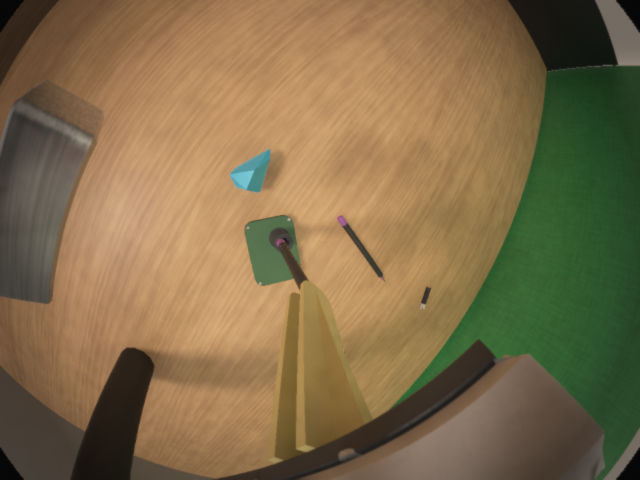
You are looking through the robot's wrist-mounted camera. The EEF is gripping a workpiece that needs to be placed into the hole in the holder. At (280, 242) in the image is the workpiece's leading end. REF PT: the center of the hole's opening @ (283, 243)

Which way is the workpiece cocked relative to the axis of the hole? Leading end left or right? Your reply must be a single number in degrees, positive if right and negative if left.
1
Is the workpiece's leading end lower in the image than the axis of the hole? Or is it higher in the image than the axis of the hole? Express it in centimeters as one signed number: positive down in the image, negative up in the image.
-0.32
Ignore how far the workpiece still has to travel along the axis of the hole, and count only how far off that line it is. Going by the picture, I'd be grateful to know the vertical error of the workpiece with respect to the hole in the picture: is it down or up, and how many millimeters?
Up, 3.2 mm
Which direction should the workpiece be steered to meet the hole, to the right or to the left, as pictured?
It should be steered to the right.
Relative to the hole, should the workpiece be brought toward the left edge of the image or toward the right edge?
It should be brought toward the right edge.
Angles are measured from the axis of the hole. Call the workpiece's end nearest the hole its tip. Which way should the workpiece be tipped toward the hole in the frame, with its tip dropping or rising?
dropping
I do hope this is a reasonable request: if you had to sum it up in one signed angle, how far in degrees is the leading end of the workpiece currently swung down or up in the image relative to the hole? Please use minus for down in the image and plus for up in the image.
+3°
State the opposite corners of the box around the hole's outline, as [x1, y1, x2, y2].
[278, 238, 289, 248]
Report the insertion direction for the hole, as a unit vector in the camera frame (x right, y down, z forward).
[-0.33, -0.22, 0.92]
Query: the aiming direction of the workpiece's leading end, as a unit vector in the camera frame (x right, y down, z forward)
[-0.31, -0.28, 0.91]
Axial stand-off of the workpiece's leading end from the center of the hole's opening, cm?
Can't tell exactly at this size: probably 0.00 to 2.30 cm. A closer look would help.
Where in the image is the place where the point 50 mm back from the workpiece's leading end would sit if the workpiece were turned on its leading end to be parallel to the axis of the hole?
(290, 255)
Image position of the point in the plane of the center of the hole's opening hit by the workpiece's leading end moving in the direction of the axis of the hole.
(279, 241)
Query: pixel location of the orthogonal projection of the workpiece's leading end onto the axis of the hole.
(284, 245)
